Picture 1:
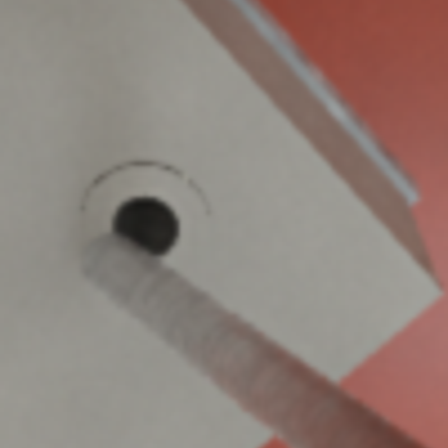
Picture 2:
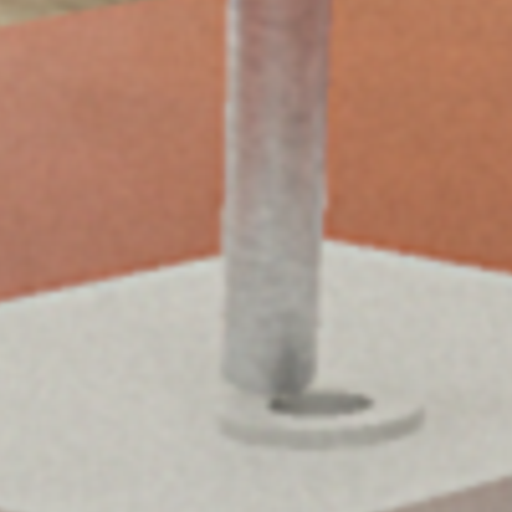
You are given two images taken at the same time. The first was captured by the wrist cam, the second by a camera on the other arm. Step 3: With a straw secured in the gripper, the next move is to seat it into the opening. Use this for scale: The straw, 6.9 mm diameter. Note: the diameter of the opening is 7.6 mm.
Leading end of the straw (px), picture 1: (111,263)
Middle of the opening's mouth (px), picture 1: (145,228)
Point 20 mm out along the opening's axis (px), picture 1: (142,285)
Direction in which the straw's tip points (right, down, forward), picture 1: [-0.47, -0.33, 0.82]
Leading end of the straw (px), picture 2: (268,369)
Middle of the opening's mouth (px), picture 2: (320,404)
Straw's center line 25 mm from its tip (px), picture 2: (279,53)
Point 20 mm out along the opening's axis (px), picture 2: (308,120)
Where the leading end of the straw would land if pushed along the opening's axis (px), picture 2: (269,393)
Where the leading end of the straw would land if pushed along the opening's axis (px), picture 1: (112,258)
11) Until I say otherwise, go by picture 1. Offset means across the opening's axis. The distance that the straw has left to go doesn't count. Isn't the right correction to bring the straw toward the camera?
Yes
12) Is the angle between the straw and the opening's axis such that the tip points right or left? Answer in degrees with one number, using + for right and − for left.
-19
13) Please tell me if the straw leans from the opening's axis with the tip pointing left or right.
Left
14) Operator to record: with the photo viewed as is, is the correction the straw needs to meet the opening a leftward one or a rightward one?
Rightward
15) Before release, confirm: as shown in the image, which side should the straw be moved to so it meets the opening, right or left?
Right
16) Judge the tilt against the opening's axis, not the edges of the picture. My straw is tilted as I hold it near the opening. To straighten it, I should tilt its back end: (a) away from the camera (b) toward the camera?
a
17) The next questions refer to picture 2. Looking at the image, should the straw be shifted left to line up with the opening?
No
